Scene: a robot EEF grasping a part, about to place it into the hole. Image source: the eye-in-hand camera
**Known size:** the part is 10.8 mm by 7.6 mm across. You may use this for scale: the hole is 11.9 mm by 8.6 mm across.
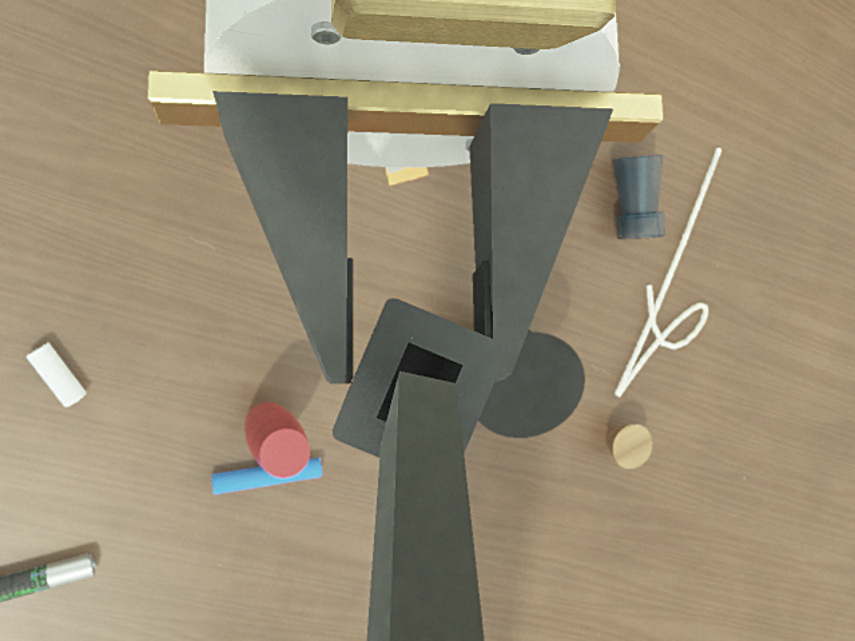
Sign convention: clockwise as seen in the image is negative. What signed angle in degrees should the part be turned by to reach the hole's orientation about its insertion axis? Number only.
-9.8
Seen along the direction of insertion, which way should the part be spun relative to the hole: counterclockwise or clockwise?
It should be spun clockwise.
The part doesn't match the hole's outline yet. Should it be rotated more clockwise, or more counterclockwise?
It should be rotated more clockwise.
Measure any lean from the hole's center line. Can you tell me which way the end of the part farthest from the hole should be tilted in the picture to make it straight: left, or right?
Right
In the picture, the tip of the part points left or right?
right
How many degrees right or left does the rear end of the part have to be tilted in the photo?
1.9° right.
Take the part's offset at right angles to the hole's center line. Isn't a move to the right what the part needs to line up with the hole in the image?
Yes
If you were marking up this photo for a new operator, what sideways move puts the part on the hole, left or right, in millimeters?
Right, 0.7 mm
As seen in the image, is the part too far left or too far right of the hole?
Too far left
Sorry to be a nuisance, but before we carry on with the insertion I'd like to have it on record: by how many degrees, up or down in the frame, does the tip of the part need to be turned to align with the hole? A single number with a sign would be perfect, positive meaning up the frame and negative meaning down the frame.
-20.3°
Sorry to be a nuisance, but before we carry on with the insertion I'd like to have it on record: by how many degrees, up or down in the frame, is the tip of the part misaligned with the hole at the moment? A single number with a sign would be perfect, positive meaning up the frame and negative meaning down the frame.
+20.3°
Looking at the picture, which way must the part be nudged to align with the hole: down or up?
Up
